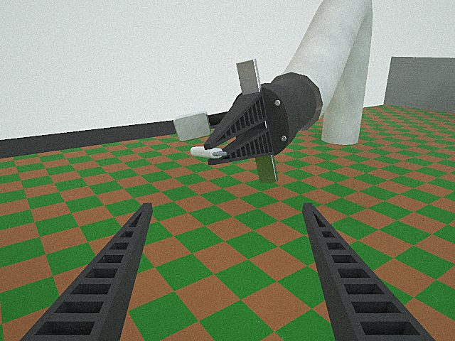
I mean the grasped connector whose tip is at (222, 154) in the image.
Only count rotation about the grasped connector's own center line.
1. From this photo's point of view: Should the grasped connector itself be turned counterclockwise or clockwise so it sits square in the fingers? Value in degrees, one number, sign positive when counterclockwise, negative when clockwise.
11
